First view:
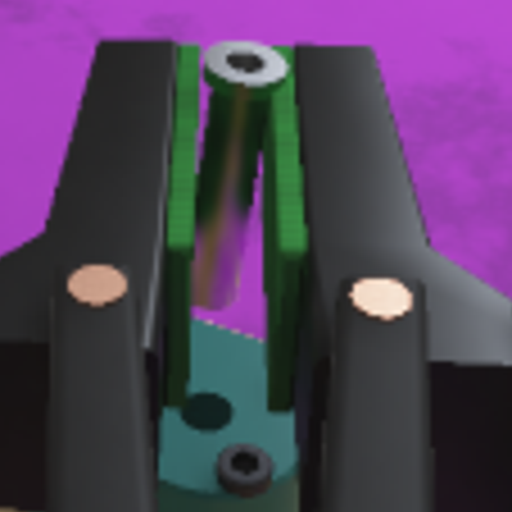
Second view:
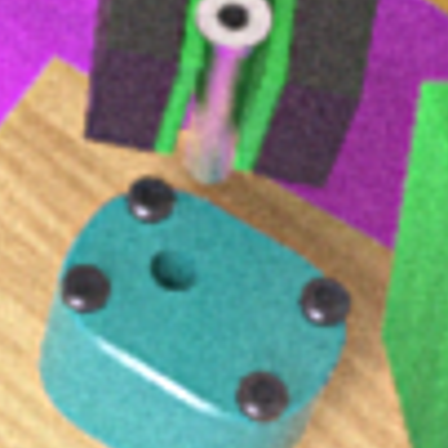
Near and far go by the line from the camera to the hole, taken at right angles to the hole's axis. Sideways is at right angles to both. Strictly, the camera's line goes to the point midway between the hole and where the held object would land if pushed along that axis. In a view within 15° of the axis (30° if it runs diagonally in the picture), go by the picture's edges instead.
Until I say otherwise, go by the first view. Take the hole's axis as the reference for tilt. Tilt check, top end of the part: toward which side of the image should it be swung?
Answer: Left
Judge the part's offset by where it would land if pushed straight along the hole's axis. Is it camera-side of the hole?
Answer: Yes.
